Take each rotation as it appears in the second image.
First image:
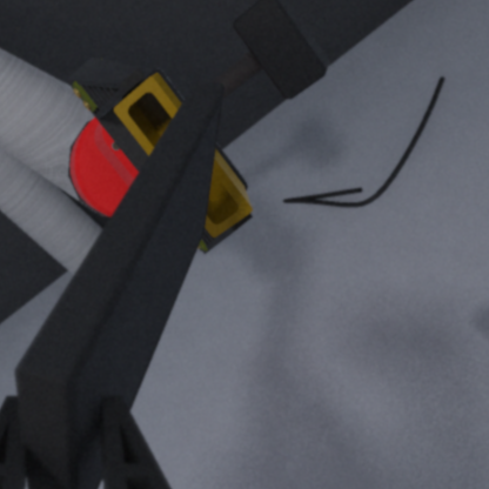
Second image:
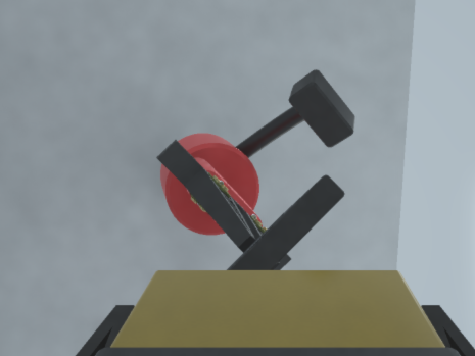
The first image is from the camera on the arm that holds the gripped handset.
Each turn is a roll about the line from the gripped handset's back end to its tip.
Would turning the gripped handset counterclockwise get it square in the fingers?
Yes

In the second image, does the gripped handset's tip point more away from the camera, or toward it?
Toward
